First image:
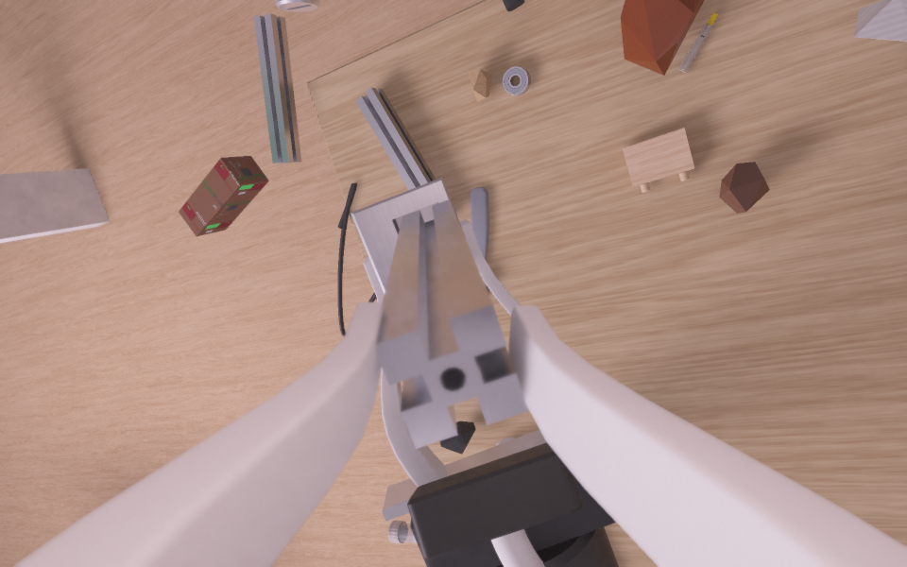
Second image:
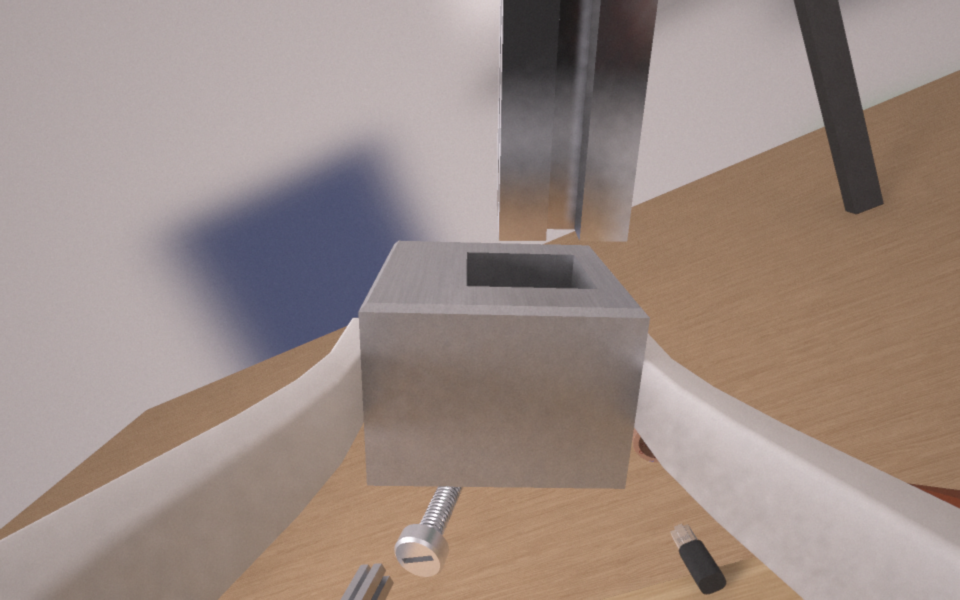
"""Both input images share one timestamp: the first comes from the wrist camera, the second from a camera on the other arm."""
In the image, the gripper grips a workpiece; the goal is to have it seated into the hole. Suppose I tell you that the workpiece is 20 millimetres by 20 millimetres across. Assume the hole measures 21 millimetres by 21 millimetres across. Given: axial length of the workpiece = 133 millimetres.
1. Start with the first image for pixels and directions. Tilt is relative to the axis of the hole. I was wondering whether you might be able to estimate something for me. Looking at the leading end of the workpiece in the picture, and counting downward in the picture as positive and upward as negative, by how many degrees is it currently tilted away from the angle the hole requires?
-7°
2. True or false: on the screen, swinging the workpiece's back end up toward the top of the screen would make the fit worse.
False
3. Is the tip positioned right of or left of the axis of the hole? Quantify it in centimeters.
right, 0.4 cm
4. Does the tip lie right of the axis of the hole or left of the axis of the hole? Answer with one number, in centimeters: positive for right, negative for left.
+0.4
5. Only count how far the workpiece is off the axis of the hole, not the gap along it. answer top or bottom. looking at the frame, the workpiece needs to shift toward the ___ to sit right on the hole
bottom
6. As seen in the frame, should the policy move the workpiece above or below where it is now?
Below
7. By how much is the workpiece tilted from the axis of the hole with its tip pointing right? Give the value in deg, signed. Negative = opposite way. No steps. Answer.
-1
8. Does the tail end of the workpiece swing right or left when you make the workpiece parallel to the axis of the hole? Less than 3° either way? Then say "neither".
neither
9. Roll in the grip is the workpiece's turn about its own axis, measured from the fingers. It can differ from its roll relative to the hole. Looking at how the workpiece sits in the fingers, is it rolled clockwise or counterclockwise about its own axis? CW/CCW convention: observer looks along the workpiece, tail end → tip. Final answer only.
counterclockwise
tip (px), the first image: [434, 230]
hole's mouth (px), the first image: [424, 234]
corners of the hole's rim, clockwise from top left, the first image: [391, 219], [438, 202], [455, 248], [410, 265]
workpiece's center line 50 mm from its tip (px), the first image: [437, 259]
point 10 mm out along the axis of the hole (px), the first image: [423, 235]
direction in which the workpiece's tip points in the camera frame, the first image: [-0.06, -0.28, 0.96]
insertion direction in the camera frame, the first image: [-0.05, -0.16, 0.99]
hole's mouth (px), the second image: [525, 268]
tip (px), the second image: [555, 220]
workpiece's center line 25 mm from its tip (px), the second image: [566, 62]
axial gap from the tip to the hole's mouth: 0.9 cm
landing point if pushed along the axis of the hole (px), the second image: [551, 268]
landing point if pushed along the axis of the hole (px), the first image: [433, 229]
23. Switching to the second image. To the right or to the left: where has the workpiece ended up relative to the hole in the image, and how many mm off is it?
To the right, 5 mm
